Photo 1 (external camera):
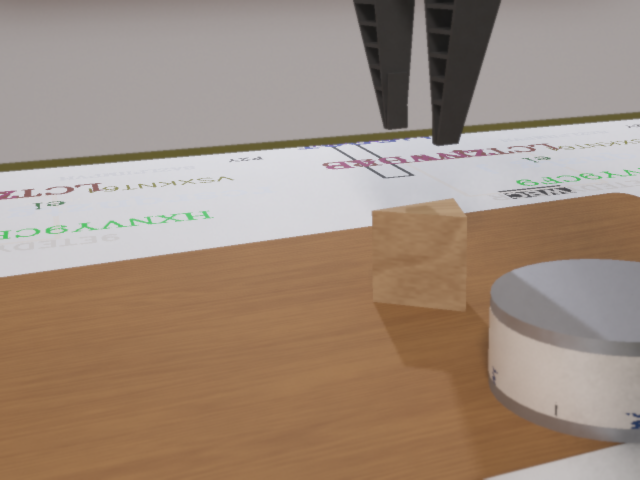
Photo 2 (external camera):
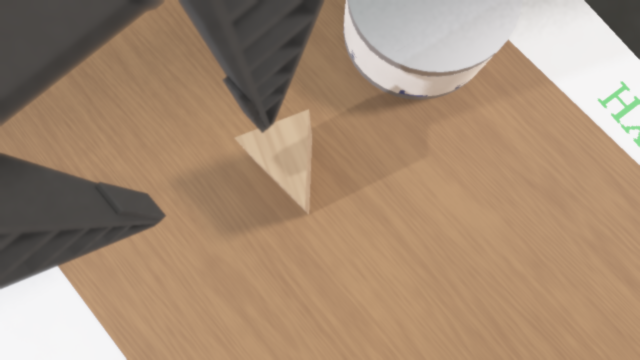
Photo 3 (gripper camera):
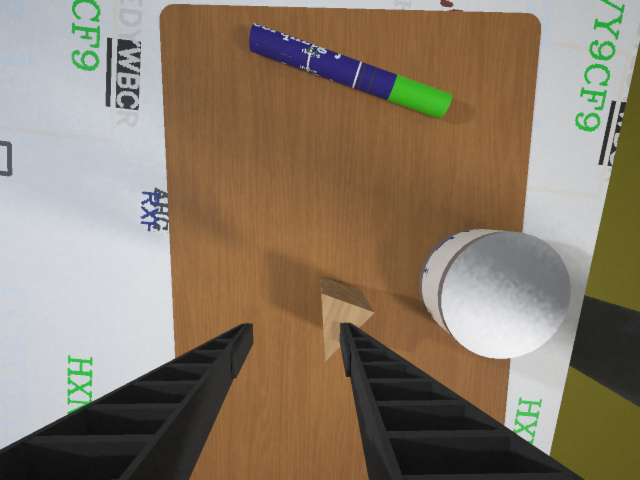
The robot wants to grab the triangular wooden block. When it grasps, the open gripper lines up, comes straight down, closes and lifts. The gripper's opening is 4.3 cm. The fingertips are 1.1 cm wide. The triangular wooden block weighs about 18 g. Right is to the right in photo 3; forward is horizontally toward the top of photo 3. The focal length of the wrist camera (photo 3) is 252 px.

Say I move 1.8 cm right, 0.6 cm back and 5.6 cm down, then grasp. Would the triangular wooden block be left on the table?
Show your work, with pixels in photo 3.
Open fingertips: (298, 305) and (357, 304)
Their height above the table: 1.6 cm
Way in: a finger hits the triangular wooden block at (365, 312).
Answer: Yes.
